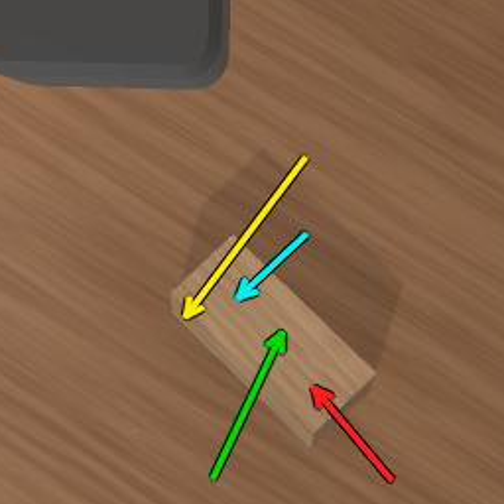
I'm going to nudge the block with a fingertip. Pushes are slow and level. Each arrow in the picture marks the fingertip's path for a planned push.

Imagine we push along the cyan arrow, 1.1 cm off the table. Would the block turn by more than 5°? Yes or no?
Yes
